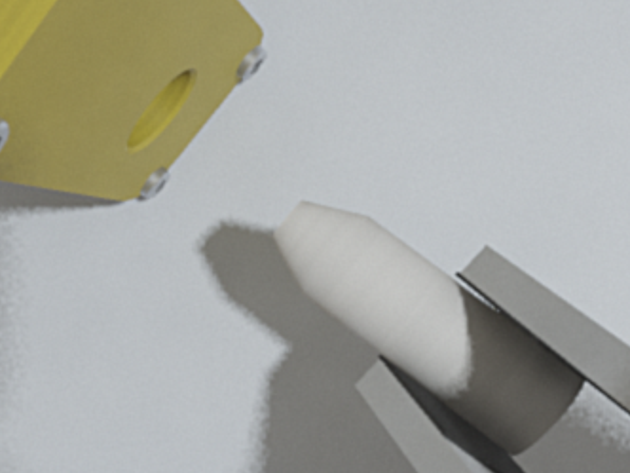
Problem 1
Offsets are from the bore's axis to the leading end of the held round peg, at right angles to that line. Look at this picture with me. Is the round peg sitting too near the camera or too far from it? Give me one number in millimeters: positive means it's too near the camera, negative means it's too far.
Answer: +10.8 mm
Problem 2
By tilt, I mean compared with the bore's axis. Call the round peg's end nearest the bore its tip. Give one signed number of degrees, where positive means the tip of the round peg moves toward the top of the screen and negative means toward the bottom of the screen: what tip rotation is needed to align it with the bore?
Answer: 2.2
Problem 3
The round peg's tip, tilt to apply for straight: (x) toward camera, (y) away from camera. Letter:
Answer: y
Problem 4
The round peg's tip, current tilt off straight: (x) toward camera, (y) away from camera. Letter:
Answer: x
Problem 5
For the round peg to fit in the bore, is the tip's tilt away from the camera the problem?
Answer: No
